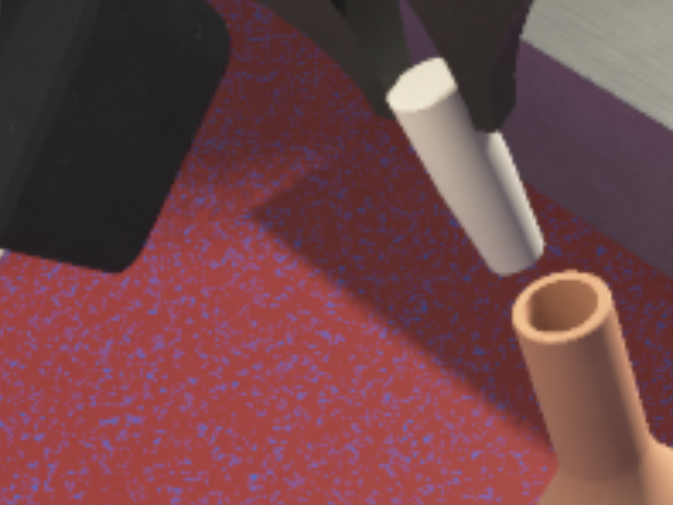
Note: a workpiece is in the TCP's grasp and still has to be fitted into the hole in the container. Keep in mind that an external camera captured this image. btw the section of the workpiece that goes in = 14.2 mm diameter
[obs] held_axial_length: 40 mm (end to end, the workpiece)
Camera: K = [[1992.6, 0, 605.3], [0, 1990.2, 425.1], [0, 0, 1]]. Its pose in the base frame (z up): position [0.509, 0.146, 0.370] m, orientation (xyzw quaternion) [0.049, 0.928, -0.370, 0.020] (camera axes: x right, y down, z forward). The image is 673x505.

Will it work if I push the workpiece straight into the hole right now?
No. Swing the workpiece's tail end 8 degrees right and 6 degrees toward the camera, pivoting on its tip. Shift the workpiece 5.1 mm right and 1.6 mm away from the camera. Then slide it straight in.
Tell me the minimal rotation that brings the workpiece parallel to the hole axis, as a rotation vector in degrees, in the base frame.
[-5, -9, 1]
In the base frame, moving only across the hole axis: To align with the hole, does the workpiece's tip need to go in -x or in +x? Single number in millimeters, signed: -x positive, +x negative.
4.7
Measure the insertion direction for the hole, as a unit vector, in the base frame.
[-0.13, 0.00, -0.99]
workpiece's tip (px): [516, 254]
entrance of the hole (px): [560, 305]
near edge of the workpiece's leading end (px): [521, 270]
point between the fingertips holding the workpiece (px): [447, 113]
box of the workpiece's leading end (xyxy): [489, 234, 543, 274]
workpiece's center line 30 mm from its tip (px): [450, 127]
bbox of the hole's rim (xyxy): [523, 279, 598, 333]
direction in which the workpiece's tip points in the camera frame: [0.36, 0.69, 0.63]
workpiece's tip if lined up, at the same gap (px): [541, 240]
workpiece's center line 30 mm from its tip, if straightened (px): [476, 128]
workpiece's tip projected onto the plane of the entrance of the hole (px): [537, 319]
